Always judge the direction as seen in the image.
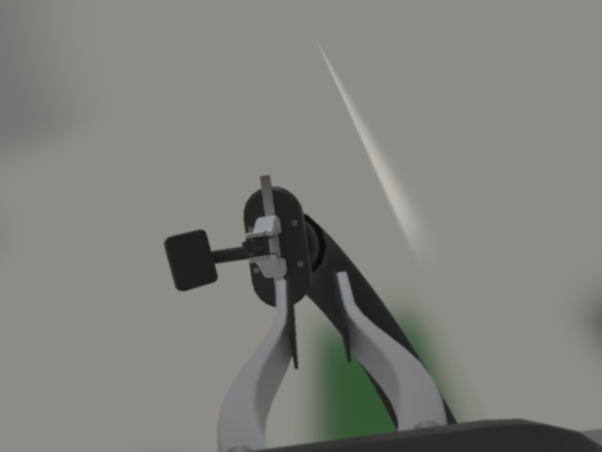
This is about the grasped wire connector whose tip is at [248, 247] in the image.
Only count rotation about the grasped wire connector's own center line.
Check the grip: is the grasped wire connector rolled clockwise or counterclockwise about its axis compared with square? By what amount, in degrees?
counterclockwise, 19 degrees
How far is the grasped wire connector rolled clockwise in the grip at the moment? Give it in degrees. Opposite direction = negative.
-19
